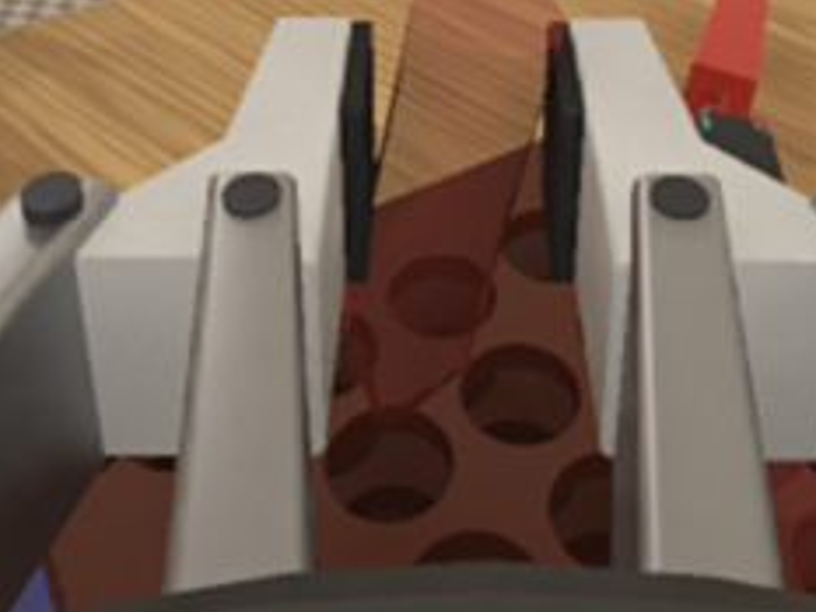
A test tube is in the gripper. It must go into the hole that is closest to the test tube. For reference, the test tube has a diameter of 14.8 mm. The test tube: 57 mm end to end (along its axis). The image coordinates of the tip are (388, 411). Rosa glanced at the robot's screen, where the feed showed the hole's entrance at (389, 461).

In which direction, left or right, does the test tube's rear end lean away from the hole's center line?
right

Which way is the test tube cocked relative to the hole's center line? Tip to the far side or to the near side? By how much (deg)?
far side, 3.4°

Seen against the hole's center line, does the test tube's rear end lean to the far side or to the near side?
near side
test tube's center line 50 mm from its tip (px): (474, 68)
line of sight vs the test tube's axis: 38.1°
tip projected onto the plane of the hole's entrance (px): (389, 462)
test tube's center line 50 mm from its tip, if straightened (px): (381, 46)
